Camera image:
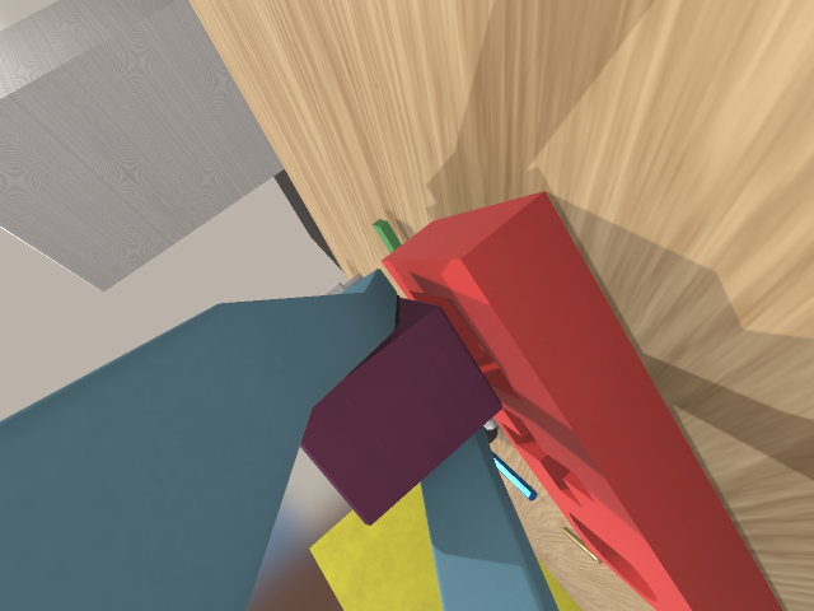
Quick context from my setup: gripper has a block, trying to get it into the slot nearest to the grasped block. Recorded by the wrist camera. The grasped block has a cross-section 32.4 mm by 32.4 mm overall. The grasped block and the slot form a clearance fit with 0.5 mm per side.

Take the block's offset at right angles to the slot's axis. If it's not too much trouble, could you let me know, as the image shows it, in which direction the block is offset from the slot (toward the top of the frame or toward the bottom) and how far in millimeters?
Toward the top of the frame, 1.7 mm
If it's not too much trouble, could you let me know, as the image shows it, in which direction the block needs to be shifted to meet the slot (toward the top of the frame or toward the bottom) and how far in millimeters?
Toward the bottom of the frame, 1.7 mm
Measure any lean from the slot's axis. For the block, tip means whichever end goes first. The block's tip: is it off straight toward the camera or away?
Away, by 3°.
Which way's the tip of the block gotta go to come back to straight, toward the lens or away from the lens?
Toward
